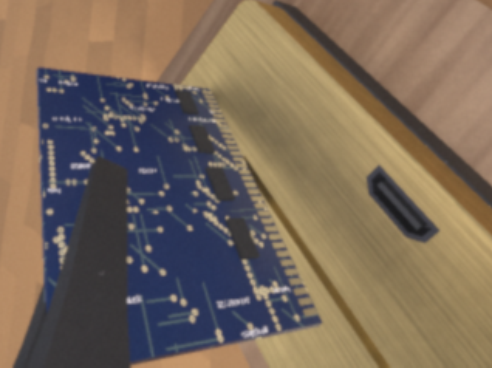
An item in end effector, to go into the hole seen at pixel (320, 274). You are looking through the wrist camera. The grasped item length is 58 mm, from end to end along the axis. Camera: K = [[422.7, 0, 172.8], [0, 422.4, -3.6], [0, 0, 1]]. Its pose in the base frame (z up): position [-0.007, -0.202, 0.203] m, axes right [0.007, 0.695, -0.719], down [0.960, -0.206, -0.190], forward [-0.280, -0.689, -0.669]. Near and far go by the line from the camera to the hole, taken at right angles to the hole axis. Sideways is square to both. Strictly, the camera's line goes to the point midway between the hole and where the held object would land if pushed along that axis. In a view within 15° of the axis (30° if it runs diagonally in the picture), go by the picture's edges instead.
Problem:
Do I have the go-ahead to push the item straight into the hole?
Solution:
Not yet. Tilt the item's tail end 9.3 degrees toward the bottom of the picture and 12.1 degrees nearer to the camera, pivoting on its leading end. Move the item 25 mm toward the bottom of the picture and 5 mm nearer to the camera. Then slide it straight in.
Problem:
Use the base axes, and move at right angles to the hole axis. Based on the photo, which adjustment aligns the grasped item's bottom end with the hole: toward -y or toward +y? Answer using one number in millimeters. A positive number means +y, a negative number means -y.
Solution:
14
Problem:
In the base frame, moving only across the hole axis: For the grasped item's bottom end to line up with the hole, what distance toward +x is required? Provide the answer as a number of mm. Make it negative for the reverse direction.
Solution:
21
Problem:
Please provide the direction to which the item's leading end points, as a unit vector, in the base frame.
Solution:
[0.08, 0.25, -0.97]
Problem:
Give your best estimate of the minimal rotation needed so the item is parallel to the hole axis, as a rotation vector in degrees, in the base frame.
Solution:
[-15, 4, 0]
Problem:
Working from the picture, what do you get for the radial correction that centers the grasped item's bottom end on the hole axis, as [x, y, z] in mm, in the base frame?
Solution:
[21.3, 13.6, 0.0]
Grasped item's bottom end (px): (252, 180)
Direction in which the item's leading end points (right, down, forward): [0.87, 0.20, 0.45]
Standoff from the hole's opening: 8 mm
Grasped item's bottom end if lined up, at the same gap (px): (304, 282)
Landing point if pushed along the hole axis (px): (268, 177)
